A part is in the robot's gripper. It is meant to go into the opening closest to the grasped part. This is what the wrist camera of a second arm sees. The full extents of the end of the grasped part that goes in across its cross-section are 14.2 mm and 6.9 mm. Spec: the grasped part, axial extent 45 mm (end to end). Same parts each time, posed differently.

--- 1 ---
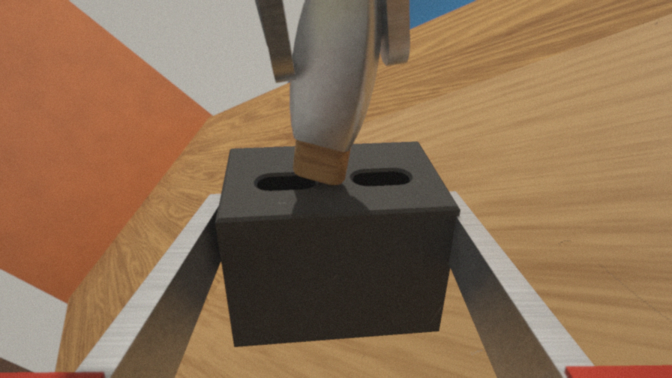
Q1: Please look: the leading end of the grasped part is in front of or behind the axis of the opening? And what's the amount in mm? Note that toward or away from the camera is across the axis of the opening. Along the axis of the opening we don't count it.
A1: 2 mm in front
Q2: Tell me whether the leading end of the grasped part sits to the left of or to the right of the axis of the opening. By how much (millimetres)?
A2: 9 mm right
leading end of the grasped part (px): (318, 174)
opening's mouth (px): (286, 181)
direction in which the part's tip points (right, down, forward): [-0.15, 0.84, 0.53]

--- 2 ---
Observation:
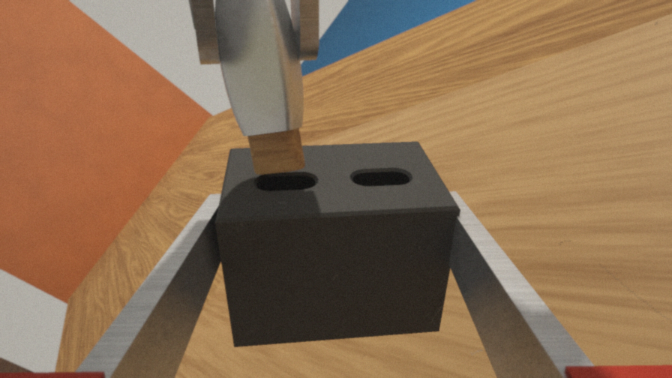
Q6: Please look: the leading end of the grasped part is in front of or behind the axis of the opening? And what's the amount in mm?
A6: 1 mm behind
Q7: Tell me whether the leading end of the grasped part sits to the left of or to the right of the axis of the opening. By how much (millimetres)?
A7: 1 mm left
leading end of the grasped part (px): (280, 170)
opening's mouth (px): (286, 181)
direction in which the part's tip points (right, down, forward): [0.15, 0.97, 0.21]

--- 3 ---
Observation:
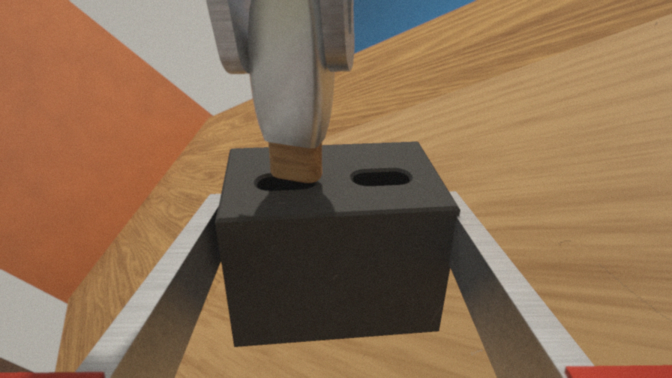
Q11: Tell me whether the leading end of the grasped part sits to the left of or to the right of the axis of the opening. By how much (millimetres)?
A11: 3 mm right
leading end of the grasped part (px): (296, 174)
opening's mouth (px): (286, 181)
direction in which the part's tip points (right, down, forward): [-0.01, 0.86, 0.52]
